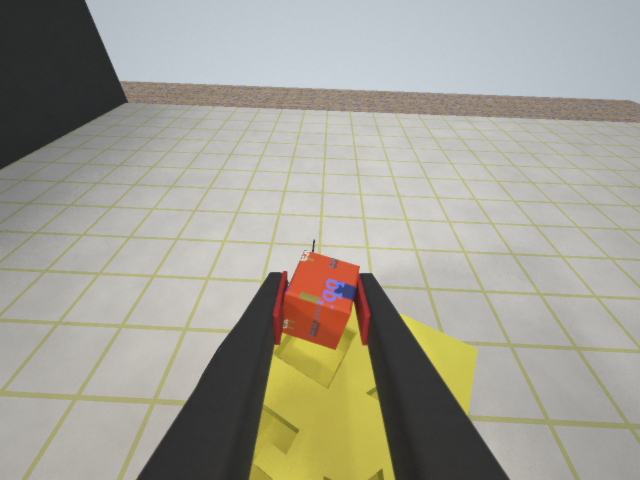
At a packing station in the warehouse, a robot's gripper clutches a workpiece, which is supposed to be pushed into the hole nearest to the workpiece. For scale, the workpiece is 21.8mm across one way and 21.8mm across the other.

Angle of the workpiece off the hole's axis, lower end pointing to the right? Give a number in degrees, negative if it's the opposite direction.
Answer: -7.9
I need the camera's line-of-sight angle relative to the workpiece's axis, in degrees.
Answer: 33.0 deg
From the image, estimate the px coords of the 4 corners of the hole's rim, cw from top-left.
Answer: (306, 306), (355, 332), (327, 386), (273, 352)
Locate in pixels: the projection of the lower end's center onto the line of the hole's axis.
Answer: (315, 325)
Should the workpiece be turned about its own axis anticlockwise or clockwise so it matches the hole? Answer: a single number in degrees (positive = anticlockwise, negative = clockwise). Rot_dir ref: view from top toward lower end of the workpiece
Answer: -15.7
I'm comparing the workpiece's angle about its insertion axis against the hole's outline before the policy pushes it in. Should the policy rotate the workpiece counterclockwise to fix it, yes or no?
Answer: No.
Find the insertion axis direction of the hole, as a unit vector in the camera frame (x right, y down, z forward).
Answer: [-0.02, 0.73, 0.68]
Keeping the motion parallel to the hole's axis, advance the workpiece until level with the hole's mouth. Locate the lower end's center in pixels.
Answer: (314, 334)
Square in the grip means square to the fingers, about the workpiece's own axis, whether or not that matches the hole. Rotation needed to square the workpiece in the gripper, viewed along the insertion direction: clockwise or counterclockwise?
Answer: Counterclockwise
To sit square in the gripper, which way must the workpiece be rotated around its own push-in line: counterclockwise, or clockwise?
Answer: It must be rotated counterclockwise, by 14.2 degrees.
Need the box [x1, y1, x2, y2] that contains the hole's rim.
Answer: [273, 306, 355, 386]
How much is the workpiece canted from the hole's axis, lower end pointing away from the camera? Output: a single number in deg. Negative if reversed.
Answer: -1.1
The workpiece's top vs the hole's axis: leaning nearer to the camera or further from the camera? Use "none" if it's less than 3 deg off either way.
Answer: none
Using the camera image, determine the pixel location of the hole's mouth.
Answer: (315, 342)
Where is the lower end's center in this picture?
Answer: (314, 317)
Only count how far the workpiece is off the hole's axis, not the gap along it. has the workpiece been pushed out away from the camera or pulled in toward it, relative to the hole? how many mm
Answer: pushed out away from the camera, 3.4 mm
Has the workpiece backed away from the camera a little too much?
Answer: Yes
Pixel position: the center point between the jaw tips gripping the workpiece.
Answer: (320, 283)
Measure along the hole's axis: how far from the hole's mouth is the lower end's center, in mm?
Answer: 13.8 mm
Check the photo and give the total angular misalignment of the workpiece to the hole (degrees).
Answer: 8.0 deg
